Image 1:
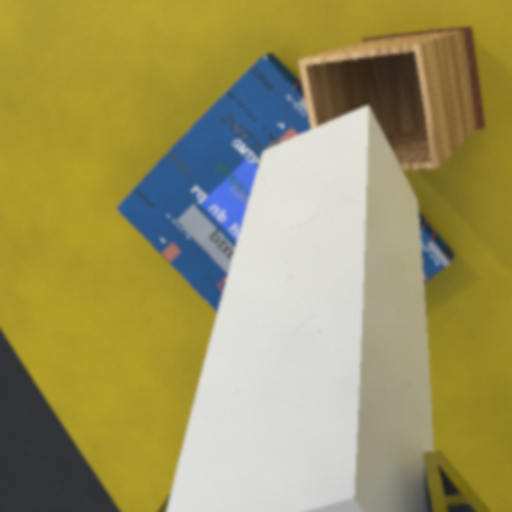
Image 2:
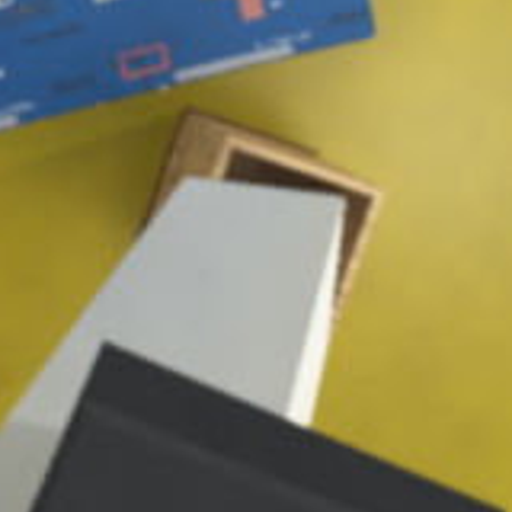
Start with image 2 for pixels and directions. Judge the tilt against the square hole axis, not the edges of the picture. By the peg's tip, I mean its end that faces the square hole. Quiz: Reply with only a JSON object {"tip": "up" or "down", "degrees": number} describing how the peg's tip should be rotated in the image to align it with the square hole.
{"tip": "down", "degrees": 6.9}
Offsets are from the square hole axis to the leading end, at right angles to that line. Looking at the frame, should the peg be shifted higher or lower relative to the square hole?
Lower
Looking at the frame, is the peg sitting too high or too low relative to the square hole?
Too high
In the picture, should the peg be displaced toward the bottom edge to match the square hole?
Yes
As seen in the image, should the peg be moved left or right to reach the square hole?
Right
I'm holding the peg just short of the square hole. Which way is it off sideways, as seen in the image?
Left.
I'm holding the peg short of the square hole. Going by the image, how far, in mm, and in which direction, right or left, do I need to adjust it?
10 mm, right
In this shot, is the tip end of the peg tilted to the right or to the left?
It's tilted to the right.
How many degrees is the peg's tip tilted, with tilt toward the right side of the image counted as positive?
17.6°
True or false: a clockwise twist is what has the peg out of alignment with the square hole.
False
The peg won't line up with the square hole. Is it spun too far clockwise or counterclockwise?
It's spun 14.5° too far counterclockwise.
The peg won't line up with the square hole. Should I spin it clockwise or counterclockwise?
Spin it 14.5° clockwise.
